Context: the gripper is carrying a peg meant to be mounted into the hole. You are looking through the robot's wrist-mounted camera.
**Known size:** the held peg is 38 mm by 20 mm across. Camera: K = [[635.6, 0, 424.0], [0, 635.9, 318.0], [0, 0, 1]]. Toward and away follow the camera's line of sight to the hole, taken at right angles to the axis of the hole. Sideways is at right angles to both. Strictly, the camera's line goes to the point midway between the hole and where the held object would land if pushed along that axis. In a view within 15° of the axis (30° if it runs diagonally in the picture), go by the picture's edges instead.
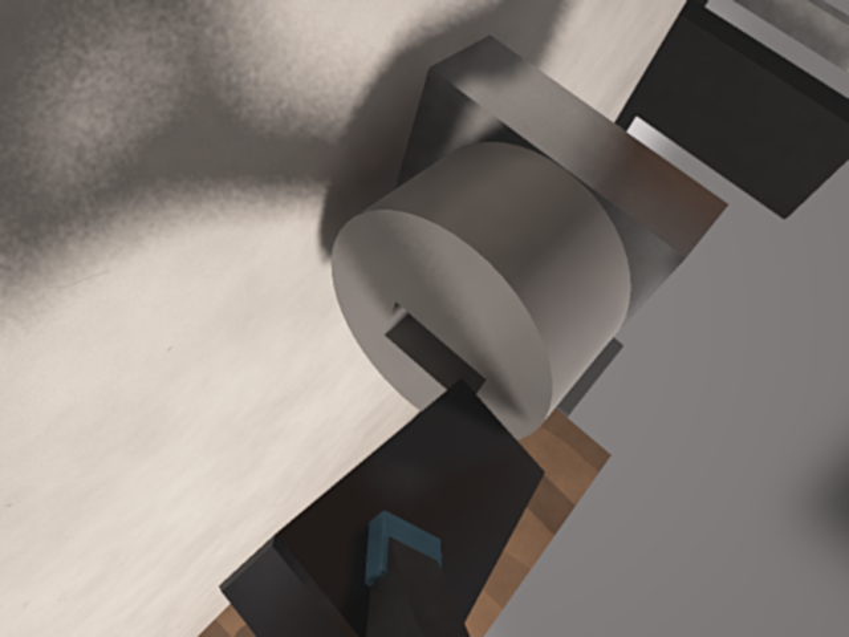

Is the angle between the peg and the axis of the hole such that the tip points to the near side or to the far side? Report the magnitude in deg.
31° to the far side
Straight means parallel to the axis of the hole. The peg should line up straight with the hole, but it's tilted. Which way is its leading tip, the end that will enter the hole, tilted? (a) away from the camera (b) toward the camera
a
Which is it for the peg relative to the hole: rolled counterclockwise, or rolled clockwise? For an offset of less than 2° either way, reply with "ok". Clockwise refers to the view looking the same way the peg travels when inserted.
clockwise
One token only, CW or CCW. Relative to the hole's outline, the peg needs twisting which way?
CCW
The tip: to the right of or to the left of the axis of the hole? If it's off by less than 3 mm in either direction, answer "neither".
right
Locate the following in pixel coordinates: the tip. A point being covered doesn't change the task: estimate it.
(482, 441)
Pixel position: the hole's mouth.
(432, 355)
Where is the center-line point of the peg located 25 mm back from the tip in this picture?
(453, 474)
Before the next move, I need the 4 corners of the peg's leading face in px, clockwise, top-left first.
(426, 414), (462, 381), (540, 469), (500, 499)
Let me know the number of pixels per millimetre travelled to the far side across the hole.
1.6
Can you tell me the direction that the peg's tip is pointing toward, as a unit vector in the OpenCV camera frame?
[0.39, -0.20, 0.90]
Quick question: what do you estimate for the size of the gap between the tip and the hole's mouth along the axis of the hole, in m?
0.0110
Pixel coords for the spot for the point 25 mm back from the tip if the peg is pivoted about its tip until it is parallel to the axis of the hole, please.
(432, 497)
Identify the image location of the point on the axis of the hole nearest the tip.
(411, 375)
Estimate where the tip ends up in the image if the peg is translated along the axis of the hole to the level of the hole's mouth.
(501, 418)
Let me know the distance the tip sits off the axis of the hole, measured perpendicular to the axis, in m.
0.0305
